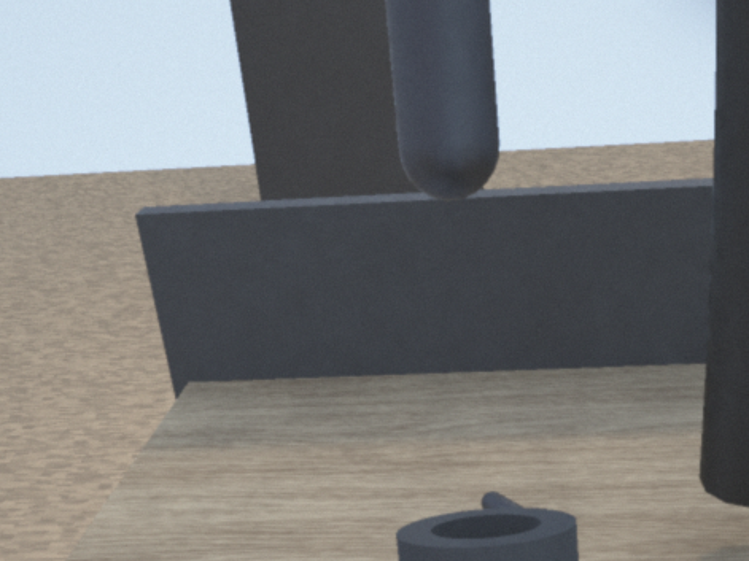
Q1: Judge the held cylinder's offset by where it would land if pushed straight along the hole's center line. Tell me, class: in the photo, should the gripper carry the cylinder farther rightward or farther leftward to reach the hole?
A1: It should carry it farther rightward.
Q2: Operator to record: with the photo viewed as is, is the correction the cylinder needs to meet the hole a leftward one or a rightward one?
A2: Rightward
